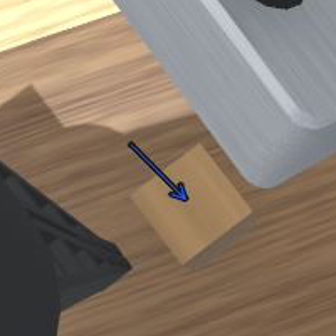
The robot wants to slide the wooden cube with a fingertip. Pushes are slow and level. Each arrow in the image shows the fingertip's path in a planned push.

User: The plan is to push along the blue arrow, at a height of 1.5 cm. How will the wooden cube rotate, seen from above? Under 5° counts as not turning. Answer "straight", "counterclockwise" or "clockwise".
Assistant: straight
